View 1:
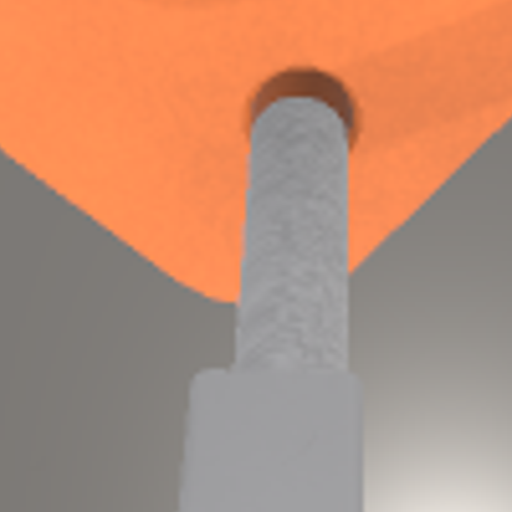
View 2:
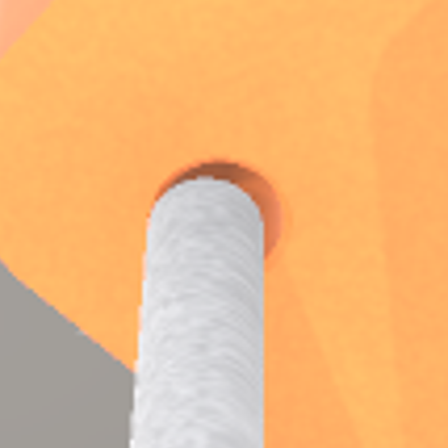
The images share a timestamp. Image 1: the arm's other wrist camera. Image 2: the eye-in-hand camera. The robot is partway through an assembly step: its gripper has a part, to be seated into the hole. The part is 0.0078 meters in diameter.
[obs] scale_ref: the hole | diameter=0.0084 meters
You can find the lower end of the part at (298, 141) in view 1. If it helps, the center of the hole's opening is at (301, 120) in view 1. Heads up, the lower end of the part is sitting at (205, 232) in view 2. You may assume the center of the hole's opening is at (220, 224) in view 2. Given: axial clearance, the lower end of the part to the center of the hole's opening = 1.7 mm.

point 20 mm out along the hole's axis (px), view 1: (297, 244)
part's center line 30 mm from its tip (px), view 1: (292, 341)
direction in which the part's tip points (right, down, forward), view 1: [0.03, -0.64, 0.77]
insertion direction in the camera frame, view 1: [0.03, -0.64, 0.77]
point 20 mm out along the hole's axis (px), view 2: (216, 375)
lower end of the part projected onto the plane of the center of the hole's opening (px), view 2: (206, 220)
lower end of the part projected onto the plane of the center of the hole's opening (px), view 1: (299, 131)
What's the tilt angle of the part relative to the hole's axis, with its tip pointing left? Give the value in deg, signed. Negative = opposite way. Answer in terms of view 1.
0
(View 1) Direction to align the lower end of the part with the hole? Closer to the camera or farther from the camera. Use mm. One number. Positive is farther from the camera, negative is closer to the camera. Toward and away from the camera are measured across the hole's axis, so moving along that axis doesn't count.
-1.0
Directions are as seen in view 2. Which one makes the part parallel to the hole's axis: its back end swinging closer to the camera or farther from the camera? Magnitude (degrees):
0°
